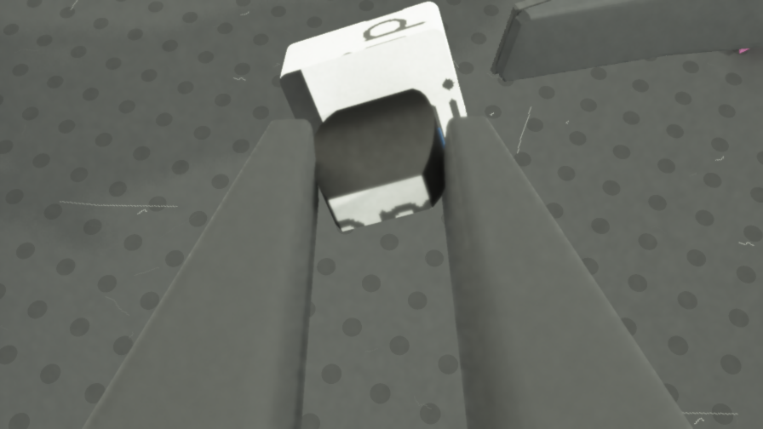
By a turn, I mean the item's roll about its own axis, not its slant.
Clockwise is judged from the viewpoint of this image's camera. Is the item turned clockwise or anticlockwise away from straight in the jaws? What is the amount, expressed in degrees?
17° anticlockwise
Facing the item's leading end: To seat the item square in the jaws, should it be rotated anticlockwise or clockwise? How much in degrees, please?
17° anticlockwise
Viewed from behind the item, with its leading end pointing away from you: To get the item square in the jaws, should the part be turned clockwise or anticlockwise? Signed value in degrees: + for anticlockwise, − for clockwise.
-17
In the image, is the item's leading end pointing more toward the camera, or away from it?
Away
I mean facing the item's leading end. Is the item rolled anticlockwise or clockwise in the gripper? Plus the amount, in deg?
17° clockwise
